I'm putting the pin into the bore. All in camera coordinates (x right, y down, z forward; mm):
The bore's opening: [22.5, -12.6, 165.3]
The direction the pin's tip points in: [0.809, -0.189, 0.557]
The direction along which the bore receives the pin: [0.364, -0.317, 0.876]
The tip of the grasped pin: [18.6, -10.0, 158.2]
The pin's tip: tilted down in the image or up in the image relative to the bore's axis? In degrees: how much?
Down, 1°
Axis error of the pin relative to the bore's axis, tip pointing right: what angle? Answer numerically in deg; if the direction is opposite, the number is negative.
33
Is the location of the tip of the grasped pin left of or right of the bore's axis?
Left
